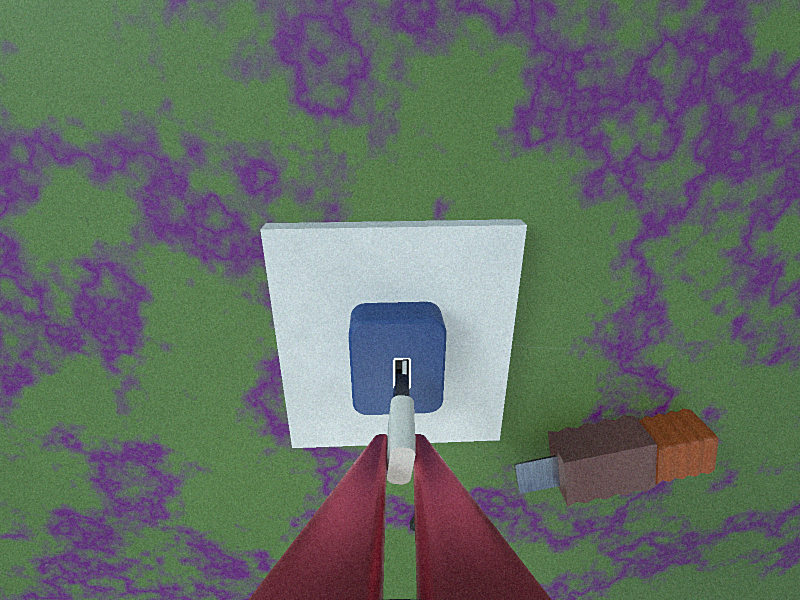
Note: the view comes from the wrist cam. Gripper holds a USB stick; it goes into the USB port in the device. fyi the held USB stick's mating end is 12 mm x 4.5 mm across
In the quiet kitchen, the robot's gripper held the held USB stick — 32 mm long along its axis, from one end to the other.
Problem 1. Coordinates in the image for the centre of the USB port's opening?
(402, 374)
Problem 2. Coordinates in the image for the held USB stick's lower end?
(400, 386)
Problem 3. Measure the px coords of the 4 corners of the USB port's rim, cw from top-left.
(395, 359), (409, 358), (408, 388), (395, 388)
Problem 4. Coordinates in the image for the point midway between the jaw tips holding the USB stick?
(400, 438)
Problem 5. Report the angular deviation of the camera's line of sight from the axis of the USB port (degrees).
35°
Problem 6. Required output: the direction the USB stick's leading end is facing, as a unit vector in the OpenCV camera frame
[0.00, -0.52, 0.85]
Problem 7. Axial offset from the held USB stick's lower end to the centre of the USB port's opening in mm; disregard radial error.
6.6 mm
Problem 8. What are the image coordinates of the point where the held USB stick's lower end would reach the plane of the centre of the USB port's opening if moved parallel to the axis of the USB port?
(399, 375)
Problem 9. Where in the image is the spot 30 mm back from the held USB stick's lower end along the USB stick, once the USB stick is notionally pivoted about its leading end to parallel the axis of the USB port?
(406, 453)
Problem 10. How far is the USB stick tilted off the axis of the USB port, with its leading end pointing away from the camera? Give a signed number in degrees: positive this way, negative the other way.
-5
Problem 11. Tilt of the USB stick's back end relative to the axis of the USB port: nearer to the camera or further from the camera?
further
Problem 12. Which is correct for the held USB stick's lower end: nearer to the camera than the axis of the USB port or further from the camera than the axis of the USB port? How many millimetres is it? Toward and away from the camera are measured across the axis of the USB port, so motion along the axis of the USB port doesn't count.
further, 0.6 mm
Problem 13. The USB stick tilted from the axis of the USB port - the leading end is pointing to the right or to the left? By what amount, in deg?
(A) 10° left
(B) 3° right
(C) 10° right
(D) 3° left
B
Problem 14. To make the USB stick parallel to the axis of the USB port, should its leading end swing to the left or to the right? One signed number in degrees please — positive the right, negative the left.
-3
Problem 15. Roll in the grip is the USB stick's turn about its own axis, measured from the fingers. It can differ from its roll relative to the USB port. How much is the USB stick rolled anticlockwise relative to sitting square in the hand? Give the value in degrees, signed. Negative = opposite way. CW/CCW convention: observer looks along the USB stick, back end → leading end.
-6
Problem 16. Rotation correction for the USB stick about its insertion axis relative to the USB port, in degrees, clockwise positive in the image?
-6
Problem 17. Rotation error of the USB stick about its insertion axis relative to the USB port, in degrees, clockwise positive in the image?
+6
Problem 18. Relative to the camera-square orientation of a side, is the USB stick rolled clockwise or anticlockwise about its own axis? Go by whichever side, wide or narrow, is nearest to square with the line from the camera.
clockwise
